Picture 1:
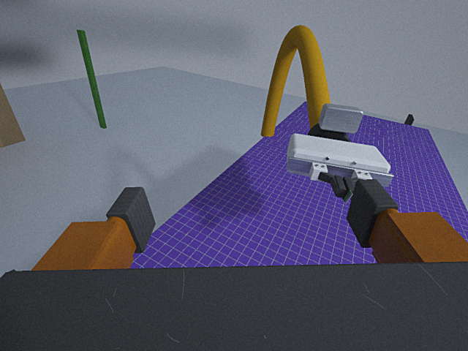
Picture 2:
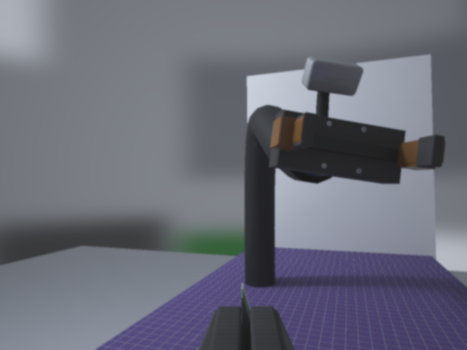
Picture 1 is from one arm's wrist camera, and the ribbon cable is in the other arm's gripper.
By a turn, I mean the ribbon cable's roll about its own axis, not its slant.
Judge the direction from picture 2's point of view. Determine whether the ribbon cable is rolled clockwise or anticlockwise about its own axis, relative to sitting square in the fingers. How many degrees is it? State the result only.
Anticlockwise, 14.5 degrees

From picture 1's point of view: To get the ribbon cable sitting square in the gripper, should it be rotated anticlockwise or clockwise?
Anticlockwise

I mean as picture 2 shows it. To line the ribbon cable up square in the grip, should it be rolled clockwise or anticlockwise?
Clockwise

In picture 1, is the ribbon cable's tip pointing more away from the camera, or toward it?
Toward

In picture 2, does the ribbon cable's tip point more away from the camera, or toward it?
Away

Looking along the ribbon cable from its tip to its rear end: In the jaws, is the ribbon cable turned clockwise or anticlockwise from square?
Clockwise
